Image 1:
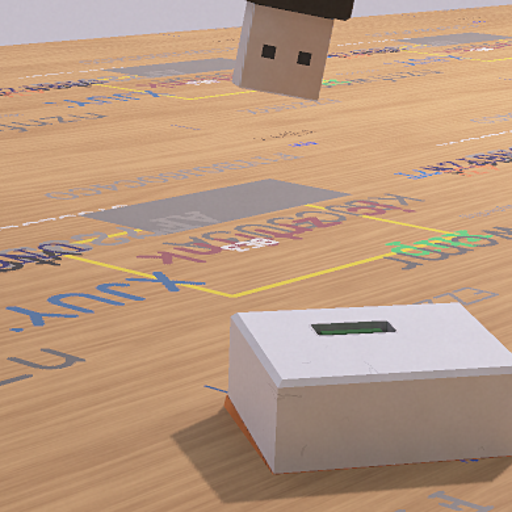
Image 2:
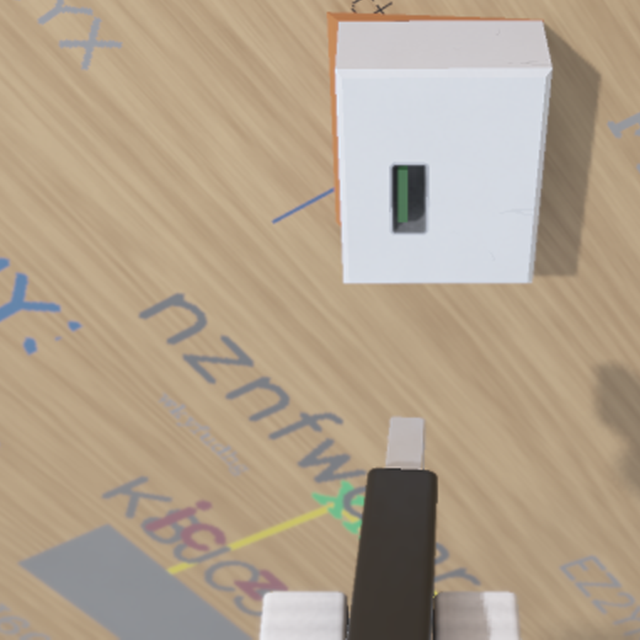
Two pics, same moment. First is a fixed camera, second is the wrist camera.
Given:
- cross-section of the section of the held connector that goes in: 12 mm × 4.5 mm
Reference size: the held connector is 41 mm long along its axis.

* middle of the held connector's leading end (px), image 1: [274, 92]
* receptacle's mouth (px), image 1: [353, 328]
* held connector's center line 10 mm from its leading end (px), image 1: [288, 22]
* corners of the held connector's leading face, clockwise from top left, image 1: [230, 82], [310, 97], [318, 102], [238, 87]
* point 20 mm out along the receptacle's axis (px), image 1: [361, 202]
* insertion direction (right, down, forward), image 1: [-0.07, 0.92, 0.38]
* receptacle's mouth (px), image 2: [409, 199]
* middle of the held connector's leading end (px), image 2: [407, 453]
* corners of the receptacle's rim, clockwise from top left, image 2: [391, 164], [427, 164], [425, 233], [392, 233]
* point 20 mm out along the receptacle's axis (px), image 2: [411, 289]
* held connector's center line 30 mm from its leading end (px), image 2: [392, 631]
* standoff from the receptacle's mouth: 36.5 mm
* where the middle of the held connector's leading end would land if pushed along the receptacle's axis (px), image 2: [404, 271]
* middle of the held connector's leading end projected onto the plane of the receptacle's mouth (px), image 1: [264, 331]
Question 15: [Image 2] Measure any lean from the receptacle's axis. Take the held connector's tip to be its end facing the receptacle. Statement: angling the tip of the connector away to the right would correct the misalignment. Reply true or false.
false
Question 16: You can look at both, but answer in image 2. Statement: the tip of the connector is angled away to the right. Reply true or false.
true
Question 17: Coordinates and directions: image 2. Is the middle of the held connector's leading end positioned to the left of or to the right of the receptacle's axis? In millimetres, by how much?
left, 0.8 mm
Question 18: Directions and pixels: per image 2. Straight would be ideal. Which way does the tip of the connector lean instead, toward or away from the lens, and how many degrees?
Away from the lens, 10°
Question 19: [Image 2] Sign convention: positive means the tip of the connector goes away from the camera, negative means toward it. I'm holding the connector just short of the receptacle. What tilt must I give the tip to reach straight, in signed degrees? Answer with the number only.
-10
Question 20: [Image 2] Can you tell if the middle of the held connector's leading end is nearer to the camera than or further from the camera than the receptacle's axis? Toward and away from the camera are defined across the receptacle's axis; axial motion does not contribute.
further
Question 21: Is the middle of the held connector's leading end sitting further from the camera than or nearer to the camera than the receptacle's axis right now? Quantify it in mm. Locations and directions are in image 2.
further, 13.9 mm
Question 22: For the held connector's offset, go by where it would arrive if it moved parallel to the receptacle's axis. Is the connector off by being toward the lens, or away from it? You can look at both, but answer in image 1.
Toward the lens, 3.4 mm.
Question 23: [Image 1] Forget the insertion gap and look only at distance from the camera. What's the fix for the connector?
Move it away from the camera.
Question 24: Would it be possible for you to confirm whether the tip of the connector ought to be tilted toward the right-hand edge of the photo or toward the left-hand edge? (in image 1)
It ought to be tilted toward the right-hand edge.
